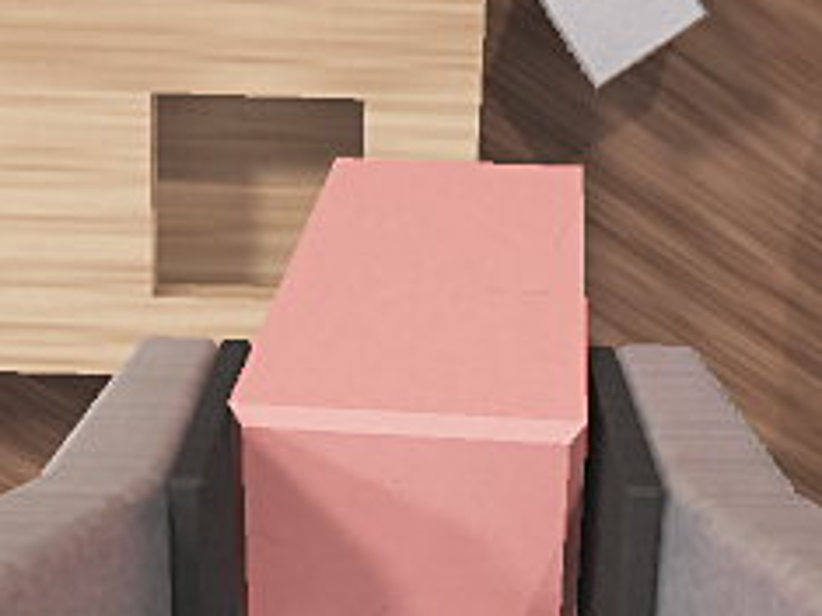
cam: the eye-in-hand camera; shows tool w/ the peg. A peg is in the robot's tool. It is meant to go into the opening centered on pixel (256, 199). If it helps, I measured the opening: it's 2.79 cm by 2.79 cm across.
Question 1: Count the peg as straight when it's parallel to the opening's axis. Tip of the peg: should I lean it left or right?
Left.
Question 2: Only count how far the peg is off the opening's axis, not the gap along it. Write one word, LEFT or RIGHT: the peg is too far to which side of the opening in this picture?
RIGHT
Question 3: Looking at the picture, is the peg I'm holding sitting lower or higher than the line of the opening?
higher
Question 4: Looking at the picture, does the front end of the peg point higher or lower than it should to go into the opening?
higher
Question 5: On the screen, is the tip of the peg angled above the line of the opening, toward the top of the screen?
Yes
